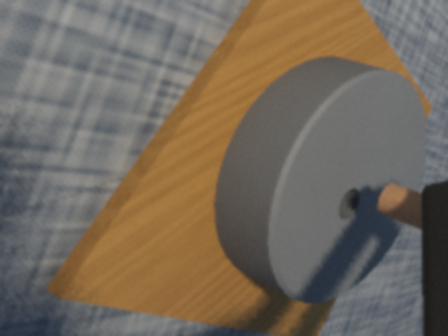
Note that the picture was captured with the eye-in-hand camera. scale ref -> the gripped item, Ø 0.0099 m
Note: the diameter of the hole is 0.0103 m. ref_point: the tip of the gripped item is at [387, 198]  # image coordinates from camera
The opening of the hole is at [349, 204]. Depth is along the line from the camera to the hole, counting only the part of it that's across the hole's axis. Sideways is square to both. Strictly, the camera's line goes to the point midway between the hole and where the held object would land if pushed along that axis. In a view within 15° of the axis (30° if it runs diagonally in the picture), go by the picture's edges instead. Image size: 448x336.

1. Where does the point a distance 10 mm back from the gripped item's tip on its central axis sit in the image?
[415, 209]
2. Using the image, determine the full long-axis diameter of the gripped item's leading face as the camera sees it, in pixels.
33
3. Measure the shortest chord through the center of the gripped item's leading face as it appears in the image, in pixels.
16
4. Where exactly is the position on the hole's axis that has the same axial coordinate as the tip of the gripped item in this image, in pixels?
[385, 218]
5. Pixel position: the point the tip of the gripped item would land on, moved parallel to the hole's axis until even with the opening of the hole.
[352, 185]
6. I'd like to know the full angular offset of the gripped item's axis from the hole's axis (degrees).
0
